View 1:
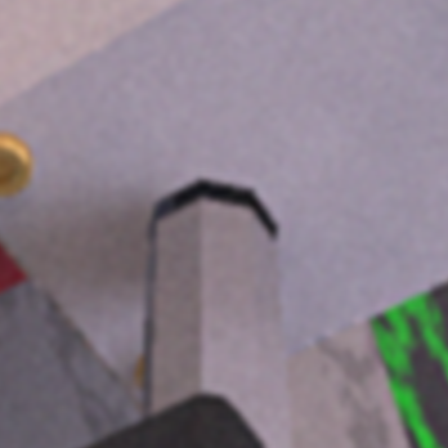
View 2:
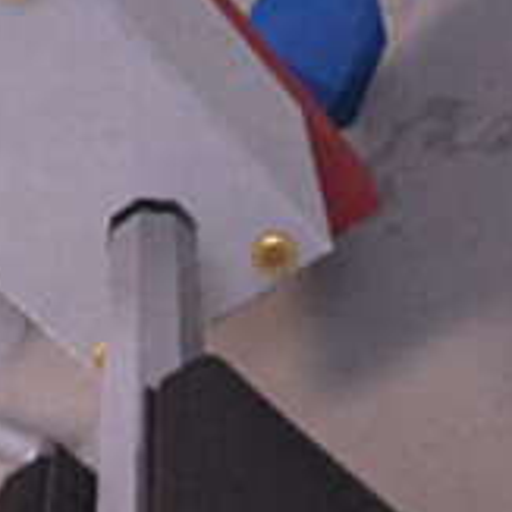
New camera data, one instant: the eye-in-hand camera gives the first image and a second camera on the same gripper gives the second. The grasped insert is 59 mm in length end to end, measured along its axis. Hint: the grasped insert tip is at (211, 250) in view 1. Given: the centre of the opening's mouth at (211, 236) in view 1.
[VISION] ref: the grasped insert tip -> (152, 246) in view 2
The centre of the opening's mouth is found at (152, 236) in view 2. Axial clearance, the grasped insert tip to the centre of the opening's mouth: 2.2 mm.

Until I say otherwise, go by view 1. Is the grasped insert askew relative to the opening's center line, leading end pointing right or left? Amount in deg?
Left, 0.3 degrees
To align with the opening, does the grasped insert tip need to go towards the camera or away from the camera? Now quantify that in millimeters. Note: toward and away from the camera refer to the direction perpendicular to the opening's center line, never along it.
0.0 mm
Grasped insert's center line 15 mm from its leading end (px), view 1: (213, 358)
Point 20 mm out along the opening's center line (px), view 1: (212, 379)
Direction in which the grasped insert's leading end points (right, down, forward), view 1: [0.00, -0.60, 0.80]
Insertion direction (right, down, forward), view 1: [0.00, -0.59, 0.81]
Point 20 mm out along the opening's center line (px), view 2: (152, 338)
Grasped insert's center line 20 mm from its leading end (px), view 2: (153, 351)
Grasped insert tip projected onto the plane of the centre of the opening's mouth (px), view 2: (152, 236)
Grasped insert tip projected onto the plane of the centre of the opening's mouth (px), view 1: (211, 236)
